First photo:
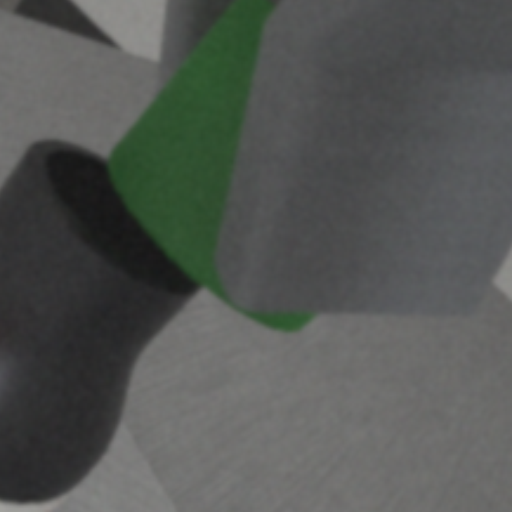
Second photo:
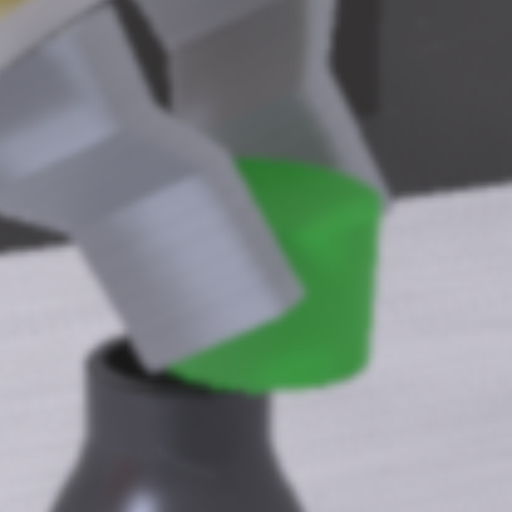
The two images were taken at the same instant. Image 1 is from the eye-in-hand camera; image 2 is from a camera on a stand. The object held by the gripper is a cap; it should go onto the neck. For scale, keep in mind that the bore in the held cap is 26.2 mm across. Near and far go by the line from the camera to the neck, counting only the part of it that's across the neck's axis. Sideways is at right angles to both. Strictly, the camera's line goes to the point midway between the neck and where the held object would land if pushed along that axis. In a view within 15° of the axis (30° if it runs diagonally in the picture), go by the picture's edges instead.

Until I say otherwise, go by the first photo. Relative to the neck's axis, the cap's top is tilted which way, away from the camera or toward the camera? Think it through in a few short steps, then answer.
If it were straight, the cap would be seen about 72° from end-on
It's seen about 75° from end-on
Its top leans 75 - 72 = 3° away from the camera, so its leading end points toward the camera
Final answer: Away
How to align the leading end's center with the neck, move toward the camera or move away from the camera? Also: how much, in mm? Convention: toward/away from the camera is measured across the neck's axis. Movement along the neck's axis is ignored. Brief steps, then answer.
The first photo: leading end at [206, 236], neck at [121, 210]
The second photo: leading end at [258, 352], neck at [179, 359]
Let g be the gap along the axis, d the offset away from the first photo's camera, and s the offset to the right in the first photo
s ≈ 9.2 mm
In the first photo it looks 3.7 mm out along the axis: 0.94 g + 0.34 d - 0.02 s = 3.7
In the second photo it looks 10.3 mm across the axis (right is positive): 0.71 d + 0.7 s = 10.3
Solving: g = 2.2 mm, d = 5.4 mm
Final answer: Toward, 5.4 mm
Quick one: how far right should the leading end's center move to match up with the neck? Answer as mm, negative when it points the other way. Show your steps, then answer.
Leading end at [206, 236], neck at [121, 210]
Gap along the axis ≈ 2.2 mm
Pushed straight on, it lands at [194, 250]
Its miss has a component of 81.3 px right
Scale that way ≈ 8.84 px/mm
Offset = 81.3 / 8.84 = 9.2 mm
Final answer: -9.2
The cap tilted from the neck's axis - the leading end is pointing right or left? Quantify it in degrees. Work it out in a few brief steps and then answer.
Leading end at [206, 236]
10 mm back along its center line: [270, 171]
If it were straight, that would be at [268, 169]
The difference has a component of 2.7 px right
At about 9.31 px/mm, that's 2.7 / 9.31 = 0.3 mm
Its top leans asin(0.3 / 10) = 2° that way, so its leading end points left
Final answer: Left, 2 degrees
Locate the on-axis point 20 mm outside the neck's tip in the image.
[246, 56]
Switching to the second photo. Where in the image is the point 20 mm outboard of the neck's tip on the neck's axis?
[180, 216]
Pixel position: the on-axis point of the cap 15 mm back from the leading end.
[265, 245]
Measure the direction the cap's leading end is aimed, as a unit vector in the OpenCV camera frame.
[-0.13, 0.92, 0.37]
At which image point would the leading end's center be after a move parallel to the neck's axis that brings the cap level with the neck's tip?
[258, 367]
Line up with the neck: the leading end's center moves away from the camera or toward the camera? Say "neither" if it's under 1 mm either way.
Away
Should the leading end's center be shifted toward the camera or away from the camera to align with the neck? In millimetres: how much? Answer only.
Away, 2.7 mm
